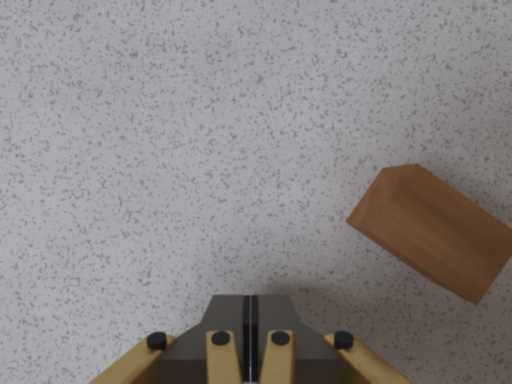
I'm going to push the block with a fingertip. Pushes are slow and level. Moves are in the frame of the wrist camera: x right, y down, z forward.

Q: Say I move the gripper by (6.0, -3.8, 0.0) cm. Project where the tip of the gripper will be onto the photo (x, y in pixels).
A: (437, 201)

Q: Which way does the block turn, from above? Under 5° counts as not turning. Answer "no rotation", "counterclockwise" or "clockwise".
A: clockwise

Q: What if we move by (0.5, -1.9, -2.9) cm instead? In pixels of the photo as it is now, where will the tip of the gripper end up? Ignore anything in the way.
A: (271, 287)

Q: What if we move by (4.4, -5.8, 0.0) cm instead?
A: (390, 140)
